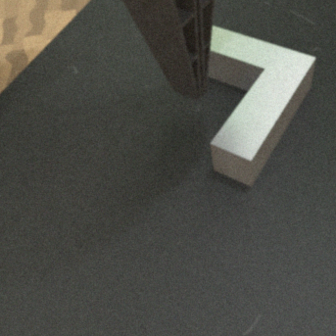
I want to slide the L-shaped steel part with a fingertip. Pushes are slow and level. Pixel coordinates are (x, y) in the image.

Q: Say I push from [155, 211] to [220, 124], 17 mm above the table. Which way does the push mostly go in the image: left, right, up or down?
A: up

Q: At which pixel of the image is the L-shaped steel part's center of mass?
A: [251, 87]

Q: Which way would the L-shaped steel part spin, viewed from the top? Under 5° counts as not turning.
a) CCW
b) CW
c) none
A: c
